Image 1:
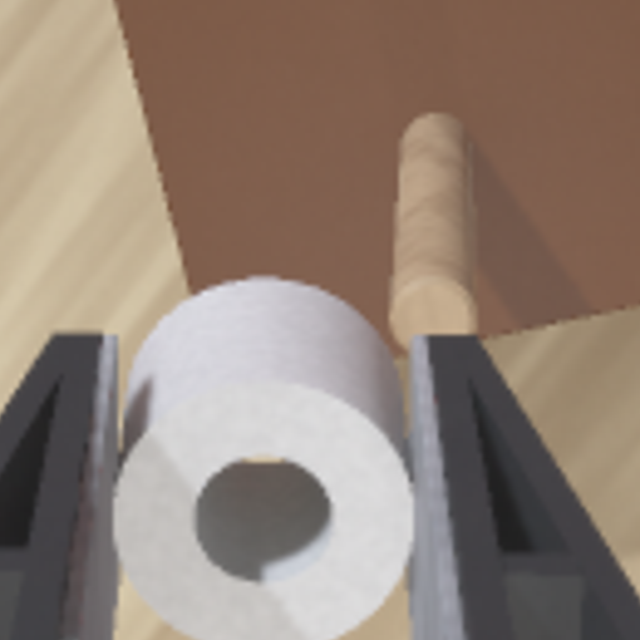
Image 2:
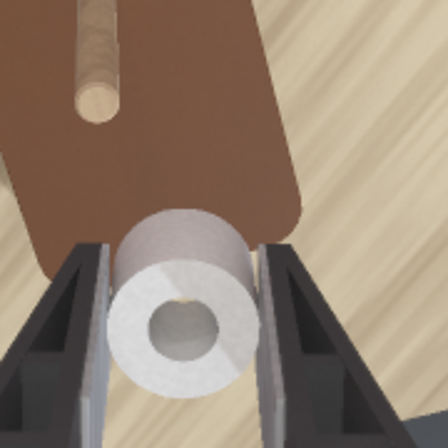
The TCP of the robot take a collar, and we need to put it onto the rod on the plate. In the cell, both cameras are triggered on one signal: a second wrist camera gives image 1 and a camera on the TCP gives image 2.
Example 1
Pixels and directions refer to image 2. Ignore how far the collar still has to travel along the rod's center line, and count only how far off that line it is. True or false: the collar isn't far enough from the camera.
False
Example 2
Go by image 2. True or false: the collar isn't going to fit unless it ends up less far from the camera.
True
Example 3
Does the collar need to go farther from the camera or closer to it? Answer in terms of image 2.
Closer to the camera, by 6.1 mm.
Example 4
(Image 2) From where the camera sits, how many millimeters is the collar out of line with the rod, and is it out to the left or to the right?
9.3 mm, to the right
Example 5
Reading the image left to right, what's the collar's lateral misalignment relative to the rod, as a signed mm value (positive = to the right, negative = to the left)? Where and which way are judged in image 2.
+9.3 mm
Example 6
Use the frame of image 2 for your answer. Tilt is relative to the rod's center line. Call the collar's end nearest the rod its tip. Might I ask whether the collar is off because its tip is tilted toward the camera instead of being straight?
No
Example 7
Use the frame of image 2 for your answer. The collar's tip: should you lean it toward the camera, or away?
toward
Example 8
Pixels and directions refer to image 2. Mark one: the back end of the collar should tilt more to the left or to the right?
right
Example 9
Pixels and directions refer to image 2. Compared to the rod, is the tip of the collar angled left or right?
Right.
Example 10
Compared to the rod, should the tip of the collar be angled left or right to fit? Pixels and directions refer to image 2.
Left.
